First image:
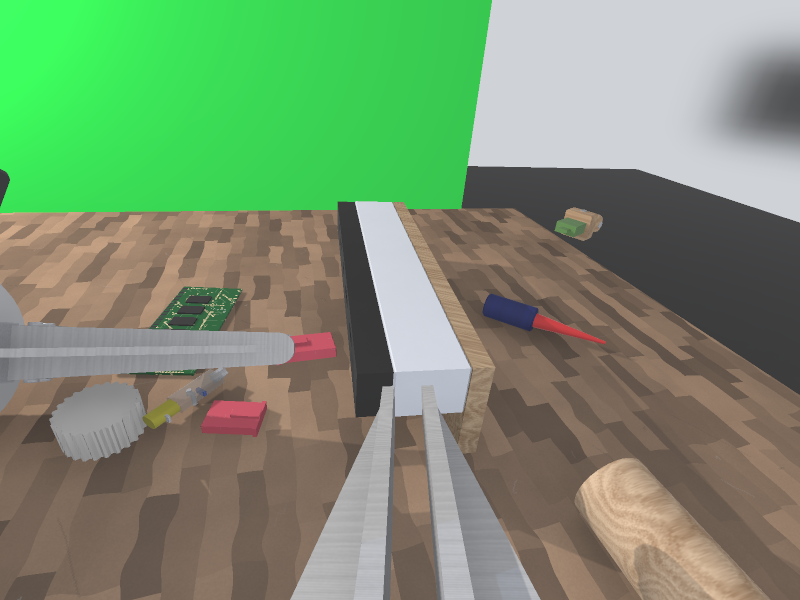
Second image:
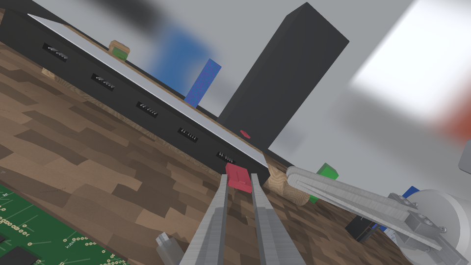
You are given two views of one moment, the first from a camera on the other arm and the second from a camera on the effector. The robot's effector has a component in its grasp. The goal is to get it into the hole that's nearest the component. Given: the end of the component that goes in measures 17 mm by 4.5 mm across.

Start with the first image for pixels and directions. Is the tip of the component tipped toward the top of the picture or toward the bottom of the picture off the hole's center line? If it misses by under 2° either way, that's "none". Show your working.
Tip at (333, 343)
10 mm back along its center line: (311, 346)
If it were straight, that would be at (311, 344)
The difference has a component of 1.7 px toward the bottom of the picture
At about 2.21 px/mm, that's 1.7 / 2.21 = 0.8 mm
Its back end leans asin(0.8 / 10) = 5° that way, so its tip points toward the top of the picture
Final answer: up

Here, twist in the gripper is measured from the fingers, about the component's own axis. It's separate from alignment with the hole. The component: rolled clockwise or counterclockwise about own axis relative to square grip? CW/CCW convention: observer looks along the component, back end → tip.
clockwise

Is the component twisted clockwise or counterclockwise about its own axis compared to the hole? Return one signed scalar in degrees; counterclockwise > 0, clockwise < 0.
+10

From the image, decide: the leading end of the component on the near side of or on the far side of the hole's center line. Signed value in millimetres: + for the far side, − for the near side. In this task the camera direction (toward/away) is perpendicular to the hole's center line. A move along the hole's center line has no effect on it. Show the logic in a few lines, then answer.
The first image: tip at (333, 343), hole at (350, 333)
The second image: tip at (236, 167), hole at (225, 158)
Let g be the gap along the axis, d the offset away from the first image's camera, and s the offset downward in the first image
s ≈ 4.4 mm
In the first image it looks 7.8 mm out along the axis: 1.0 g + 0.06 d = 7.8
In the second image it looks 8.7 mm across the axis (right is positive): -1.0 d + 0.09 s = 8.7
Solving: g = 8.3 mm, d = -8.3 mm
Final answer: -8.3
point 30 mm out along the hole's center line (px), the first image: (286, 335)
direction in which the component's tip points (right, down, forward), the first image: [0.96, -0.08, 0.28]
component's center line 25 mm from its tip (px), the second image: (240, 185)
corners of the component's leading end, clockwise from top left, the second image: (227, 162), (246, 168), (244, 173), (225, 166)
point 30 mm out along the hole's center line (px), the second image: (224, 175)
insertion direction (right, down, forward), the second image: [-0.02, -0.27, 0.96]
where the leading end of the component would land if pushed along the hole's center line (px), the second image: (235, 163)
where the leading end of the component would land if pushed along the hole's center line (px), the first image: (351, 343)

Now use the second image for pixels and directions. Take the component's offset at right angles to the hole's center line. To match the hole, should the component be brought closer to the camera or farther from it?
Closer

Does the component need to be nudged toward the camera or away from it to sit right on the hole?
Toward it
